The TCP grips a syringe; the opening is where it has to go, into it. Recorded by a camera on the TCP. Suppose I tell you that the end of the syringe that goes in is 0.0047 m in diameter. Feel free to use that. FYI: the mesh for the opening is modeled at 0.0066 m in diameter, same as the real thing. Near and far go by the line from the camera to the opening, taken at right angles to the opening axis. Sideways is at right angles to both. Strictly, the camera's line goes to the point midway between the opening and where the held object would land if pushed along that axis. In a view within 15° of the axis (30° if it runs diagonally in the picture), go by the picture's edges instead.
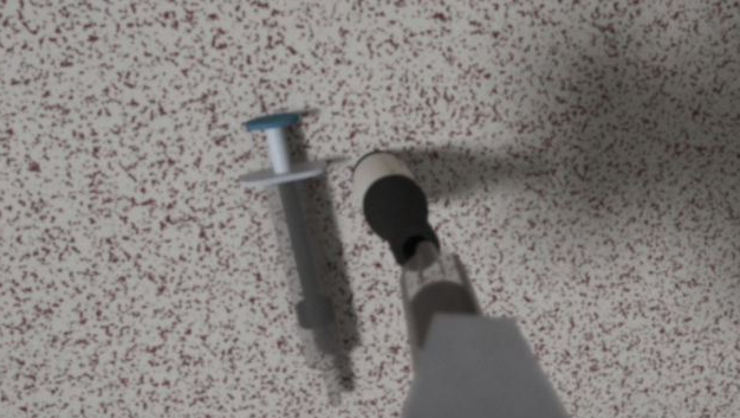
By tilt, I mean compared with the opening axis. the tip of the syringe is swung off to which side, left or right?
right
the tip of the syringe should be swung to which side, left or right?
left
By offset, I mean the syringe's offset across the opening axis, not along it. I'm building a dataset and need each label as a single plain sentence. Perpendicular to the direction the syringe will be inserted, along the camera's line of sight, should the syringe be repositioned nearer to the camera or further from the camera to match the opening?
It should be repositioned further from the camera.
